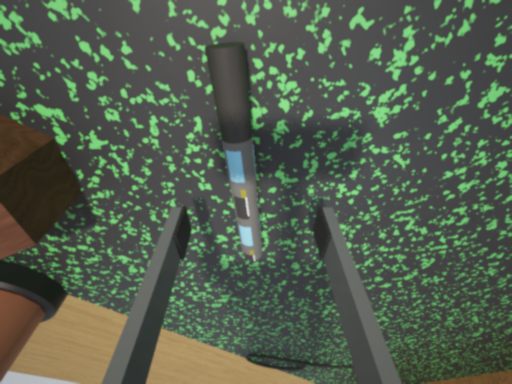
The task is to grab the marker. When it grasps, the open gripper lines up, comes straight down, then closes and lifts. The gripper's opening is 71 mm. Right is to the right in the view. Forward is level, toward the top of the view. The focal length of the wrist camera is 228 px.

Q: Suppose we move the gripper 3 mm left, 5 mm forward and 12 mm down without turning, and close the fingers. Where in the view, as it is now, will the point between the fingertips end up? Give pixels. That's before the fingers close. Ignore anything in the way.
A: (247, 196)

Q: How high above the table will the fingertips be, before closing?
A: 15 mm

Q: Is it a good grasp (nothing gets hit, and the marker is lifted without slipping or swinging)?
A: No

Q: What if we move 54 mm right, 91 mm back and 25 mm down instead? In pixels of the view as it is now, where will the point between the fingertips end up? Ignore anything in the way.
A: (312, 268)

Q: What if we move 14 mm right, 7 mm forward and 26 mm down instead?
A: (275, 180)

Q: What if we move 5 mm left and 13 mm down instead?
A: (245, 202)
